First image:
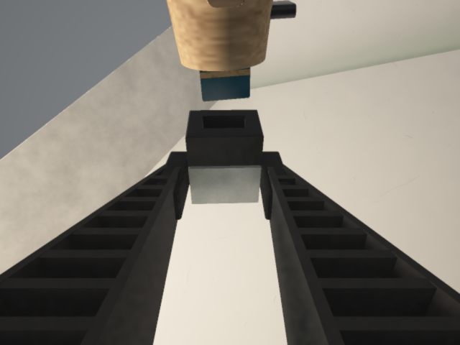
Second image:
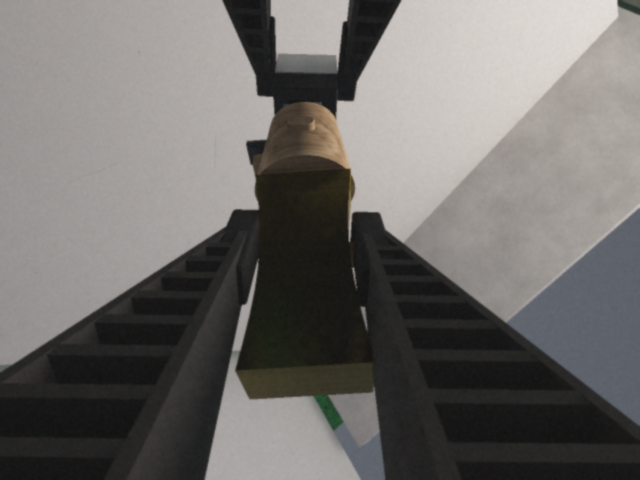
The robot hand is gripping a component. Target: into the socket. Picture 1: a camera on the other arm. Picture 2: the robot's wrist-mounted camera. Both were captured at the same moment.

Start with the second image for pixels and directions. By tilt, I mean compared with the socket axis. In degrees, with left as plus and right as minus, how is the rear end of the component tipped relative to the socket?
-2°

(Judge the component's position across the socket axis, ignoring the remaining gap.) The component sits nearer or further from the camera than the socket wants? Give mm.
Nearer, 5.1 mm.

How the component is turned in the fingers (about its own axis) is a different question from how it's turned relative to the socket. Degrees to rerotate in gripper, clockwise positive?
+4°

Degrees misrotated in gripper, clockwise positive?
-4°

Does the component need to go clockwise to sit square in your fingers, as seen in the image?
Yes

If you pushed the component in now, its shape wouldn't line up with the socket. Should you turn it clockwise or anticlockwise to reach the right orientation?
Turn it clockwise.

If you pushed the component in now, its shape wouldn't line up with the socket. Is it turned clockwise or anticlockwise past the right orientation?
It's turned anticlockwise past it.

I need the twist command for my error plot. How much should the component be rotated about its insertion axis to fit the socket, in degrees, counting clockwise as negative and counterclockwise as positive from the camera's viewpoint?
-4°
